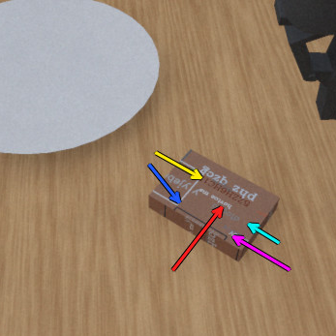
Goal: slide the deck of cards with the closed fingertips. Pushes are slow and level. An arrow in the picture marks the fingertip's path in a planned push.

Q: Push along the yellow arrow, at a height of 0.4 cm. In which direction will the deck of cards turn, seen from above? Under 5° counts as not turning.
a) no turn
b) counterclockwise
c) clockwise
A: c
